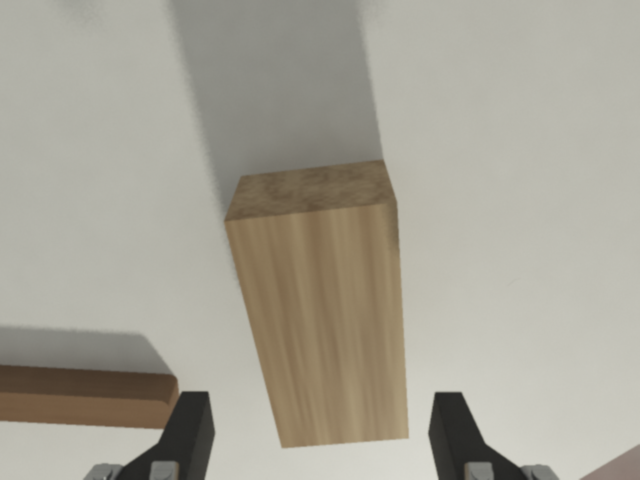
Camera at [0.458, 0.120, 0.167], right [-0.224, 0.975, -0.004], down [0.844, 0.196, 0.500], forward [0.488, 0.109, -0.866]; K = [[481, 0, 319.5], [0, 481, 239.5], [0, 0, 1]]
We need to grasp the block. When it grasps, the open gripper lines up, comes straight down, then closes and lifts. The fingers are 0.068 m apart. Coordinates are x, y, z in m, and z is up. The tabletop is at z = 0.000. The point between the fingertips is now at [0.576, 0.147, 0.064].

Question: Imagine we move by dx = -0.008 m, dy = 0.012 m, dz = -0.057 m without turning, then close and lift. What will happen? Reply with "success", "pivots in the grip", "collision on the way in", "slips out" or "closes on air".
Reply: collision on the way in

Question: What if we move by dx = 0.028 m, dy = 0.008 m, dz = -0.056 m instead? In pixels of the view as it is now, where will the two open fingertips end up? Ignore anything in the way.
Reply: [247, 355] and [400, 356]

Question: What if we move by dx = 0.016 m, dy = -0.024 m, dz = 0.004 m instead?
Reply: [128, 443] and [344, 443]
